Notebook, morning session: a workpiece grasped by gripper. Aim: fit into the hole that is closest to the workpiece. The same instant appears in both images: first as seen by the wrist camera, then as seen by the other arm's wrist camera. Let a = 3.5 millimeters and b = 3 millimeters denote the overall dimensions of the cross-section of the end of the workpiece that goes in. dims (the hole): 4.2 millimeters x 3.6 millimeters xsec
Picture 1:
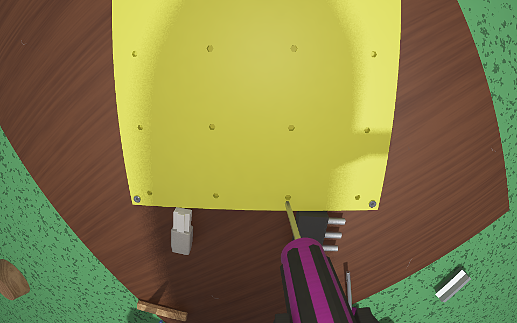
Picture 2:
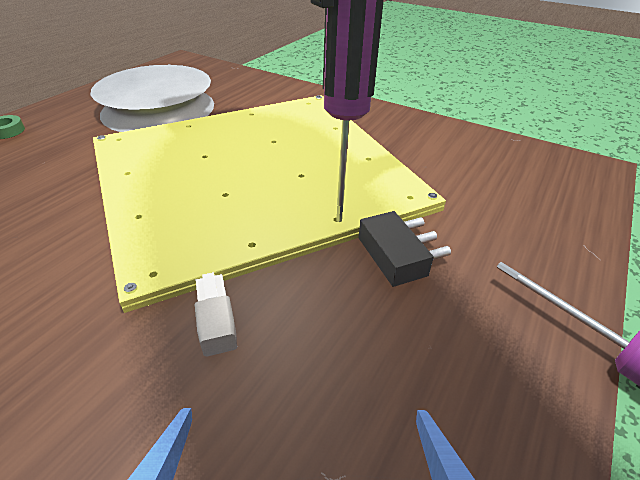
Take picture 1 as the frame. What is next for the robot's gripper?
Swing the workpiece's tail end 4.3° to the left and 4.3° further from the camera, pivoting on its tip. Twist it 2.0° clockwise, as seen from its tail end. Shift the workpiece 0.10 cm to the right and 0.33 cm nearer to the camera. Then push it straight in.
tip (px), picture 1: (287, 203)
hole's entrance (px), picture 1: (288, 197)
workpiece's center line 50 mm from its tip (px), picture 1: (299, 245)
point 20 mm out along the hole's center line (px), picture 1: (290, 213)
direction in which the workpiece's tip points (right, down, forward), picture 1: [-0.04, -0.28, 0.96]
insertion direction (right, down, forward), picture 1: [0.02, -0.36, 0.93]
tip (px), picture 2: (339, 220)
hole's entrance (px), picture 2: (336, 219)
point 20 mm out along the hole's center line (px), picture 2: (338, 188)
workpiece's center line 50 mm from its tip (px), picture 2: (345, 127)
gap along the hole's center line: 0.19 cm
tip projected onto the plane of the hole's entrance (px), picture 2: (338, 223)
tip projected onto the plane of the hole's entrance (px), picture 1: (287, 201)
